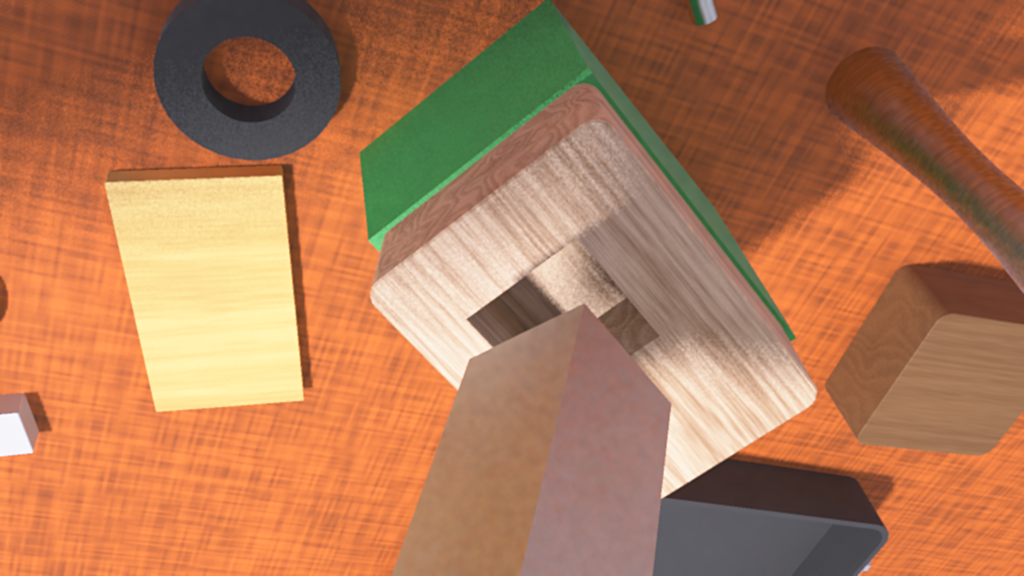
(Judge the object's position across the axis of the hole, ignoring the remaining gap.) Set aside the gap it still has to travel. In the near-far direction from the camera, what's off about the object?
It's too near the camera.

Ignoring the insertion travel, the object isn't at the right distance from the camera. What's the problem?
It's too close to the camera.

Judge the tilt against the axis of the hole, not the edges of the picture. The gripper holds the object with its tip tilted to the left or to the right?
The tip is tilted to the right.

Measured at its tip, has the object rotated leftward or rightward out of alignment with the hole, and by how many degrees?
Rightward, 15°

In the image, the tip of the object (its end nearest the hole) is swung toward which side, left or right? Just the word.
right

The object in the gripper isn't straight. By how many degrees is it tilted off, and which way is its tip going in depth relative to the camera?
10°, tip toward the camera

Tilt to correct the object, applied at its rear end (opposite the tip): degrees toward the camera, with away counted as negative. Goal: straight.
10°

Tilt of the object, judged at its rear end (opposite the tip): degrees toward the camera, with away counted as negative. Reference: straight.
-10°
